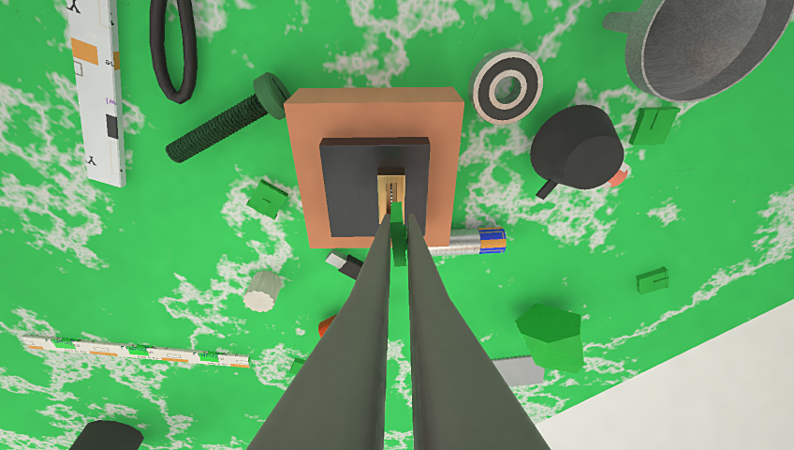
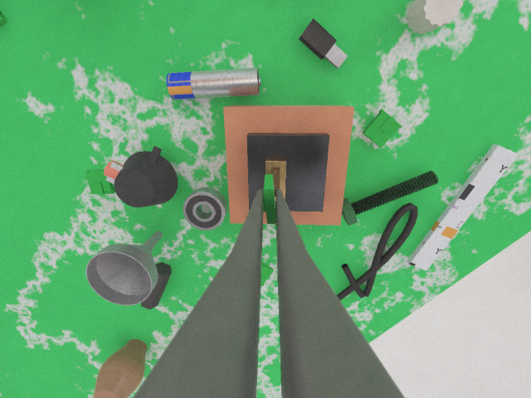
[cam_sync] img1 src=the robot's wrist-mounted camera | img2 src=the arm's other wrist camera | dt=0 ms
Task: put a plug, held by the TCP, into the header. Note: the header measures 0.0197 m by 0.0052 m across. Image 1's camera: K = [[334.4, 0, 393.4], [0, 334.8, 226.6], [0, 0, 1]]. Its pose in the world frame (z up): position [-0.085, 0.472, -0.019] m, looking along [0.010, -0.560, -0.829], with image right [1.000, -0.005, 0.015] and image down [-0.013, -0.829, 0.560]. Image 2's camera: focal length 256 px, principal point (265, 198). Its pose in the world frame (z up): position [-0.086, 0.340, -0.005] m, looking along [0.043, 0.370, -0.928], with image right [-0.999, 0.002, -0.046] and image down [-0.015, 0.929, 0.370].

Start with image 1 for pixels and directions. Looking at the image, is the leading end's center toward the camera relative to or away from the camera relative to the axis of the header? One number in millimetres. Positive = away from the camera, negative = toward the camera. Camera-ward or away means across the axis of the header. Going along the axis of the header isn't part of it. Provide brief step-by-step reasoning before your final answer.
Image 1: leading end at (398, 220), header at (391, 201)
Image 2: leading end at (270, 189), header at (275, 182)
Let g be the gap along the axis, d the offset away from image 1's camera, and s the offset to the right in image 1
s ≈ 2.9 mm
In image 1 it looks 9.0 mm out along the axis: 0.49 g + 0.87 d - 0.02 s = 9.0
In image 2 it looks 4.3 mm out along the axis: 0.31 g - 0.95 d + 0.04 s = 4.3
Solving: g = 16.7 mm, d = 1.0 mm
=> 1.0
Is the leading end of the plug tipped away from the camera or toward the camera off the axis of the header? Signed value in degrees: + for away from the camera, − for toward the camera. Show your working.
Leading end at (398, 220)
20 mm back along its center line: (398, 243)
If it were straight, that would be at (399, 247)
The difference has a component of 4.3 px toward the camera
At about 1.99 px/mm, that's 4.3 / 1.99 = 2.2 mm
Its tail end leans asin(2.2 / 20) = 6° that way, so its leading end points away from the camera
=> 6
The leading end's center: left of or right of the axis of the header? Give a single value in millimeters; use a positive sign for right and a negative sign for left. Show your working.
Leading end at (398, 220), header at (391, 201)
Gap along the axis ≈ 16.6 mm
Pushed straight in, it lands at (397, 202)
Its miss has a component of 6.0 px right
Scale that way ≈ 2.03 px/mm
Offset = 6.0 / 2.03 = 3.0 mm
=> 3.0
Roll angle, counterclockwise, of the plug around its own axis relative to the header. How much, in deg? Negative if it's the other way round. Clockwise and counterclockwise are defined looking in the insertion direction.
5
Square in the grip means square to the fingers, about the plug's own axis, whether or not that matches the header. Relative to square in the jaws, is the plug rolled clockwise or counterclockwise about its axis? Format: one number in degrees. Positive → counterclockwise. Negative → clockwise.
5
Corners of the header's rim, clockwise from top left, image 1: (385, 183), (396, 183), (396, 218), (386, 218)
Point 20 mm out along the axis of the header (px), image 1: (391, 223)
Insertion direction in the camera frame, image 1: [-0.02, -0.56, 0.83]
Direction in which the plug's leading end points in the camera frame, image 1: [0.02, -0.47, 0.88]
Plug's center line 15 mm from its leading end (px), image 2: (270, 201)
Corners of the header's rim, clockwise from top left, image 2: (271, 167), (279, 167), (279, 196), (271, 196)
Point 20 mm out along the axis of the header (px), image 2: (275, 192)
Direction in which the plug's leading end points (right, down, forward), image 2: [0.02, -0.47, 0.88]
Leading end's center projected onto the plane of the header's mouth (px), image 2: (270, 180)
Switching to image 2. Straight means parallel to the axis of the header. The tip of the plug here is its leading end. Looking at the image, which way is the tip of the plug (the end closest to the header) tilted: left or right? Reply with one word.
left
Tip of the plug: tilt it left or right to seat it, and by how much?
Right by 2°
